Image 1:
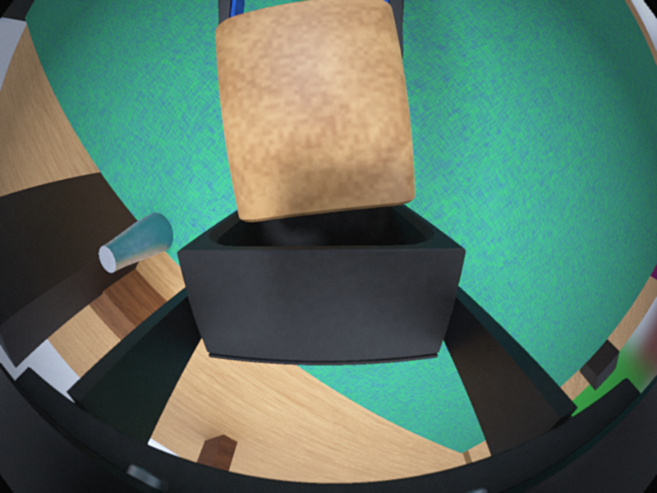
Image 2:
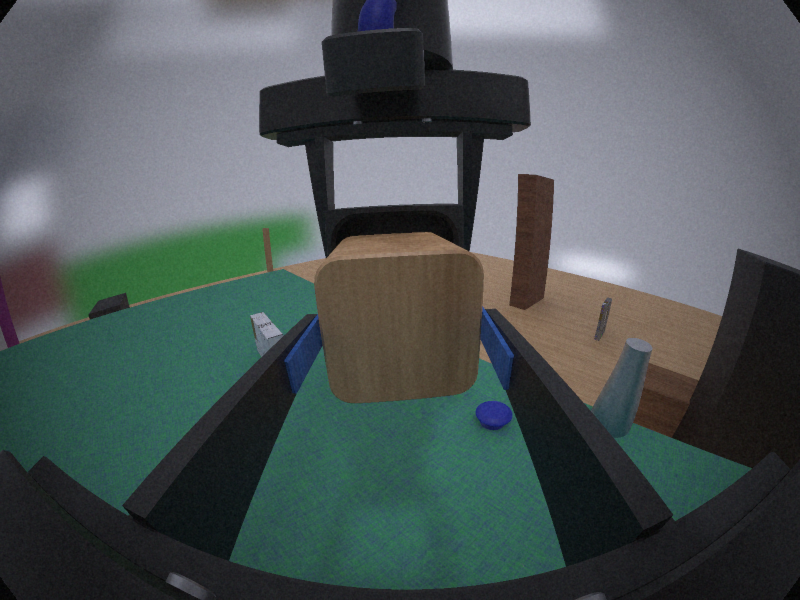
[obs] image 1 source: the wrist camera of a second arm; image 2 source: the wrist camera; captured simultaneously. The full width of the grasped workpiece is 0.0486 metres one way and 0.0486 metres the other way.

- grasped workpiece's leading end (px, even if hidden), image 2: x=392, y=285
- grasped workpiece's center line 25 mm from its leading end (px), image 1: x=317, y=121

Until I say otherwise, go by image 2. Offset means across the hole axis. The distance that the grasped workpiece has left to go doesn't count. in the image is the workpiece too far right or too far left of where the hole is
too far left

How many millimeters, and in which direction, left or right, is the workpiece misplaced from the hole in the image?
0.7 mm, left

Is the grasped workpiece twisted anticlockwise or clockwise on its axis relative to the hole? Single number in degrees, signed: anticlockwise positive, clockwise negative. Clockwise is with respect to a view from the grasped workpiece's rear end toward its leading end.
0.0
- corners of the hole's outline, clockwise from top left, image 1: x=200, y=244, x=260, y=200, x=387, y=198, x=441, y=242
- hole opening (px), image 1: x=322, y=213
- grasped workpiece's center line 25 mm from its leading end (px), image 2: x=395, y=302
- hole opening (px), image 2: x=395, y=274
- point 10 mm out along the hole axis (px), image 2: x=394, y=280

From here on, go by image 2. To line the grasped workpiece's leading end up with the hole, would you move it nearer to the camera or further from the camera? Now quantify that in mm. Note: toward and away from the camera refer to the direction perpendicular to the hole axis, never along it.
nearer, 4.1 mm
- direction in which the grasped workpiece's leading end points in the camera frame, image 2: [-0.08, -0.31, 0.95]

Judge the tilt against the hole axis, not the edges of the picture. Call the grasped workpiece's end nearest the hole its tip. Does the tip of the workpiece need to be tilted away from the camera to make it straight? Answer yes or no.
no
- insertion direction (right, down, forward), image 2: [0.03, -0.33, 0.94]
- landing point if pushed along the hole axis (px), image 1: x=327, y=210

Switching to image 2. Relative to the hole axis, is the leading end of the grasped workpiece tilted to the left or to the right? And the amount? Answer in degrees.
left, 5.9°

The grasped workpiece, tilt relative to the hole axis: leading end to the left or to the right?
left
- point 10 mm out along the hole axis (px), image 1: x=321, y=182
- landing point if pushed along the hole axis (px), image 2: x=392, y=282
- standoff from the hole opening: 5.0 mm

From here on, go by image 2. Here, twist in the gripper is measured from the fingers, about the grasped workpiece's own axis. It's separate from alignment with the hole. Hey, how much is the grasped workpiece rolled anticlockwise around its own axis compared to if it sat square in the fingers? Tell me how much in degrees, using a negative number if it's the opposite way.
0.0
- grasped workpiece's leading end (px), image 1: x=326, y=195

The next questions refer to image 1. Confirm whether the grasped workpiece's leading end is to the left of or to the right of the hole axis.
right

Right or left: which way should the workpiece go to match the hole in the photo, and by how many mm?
Left, 1.7 mm

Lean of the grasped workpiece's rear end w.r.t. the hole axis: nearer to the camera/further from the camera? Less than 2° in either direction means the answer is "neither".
neither
